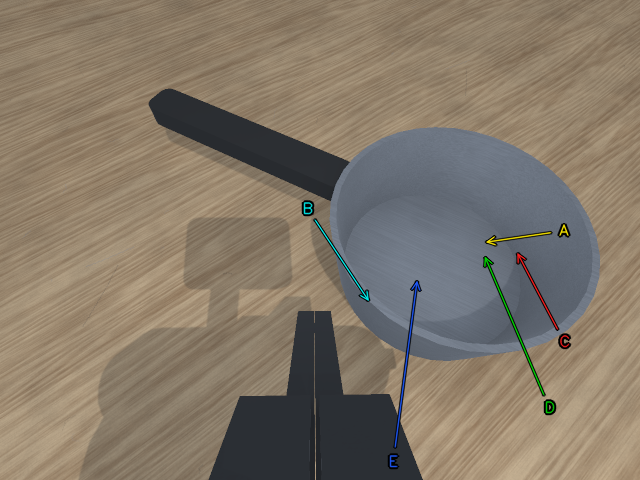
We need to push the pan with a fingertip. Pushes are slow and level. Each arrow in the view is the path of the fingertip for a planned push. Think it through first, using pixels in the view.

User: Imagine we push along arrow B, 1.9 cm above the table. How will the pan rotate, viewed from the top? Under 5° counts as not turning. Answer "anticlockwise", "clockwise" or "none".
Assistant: Center of mass: (423, 244)
Path: (315, 219) to (368, 299)
Looking along the push, its line passes 4.9 cm right of the center of mass.
Pushing on the right turns it counterclockwise.
Answer: anticlockwise
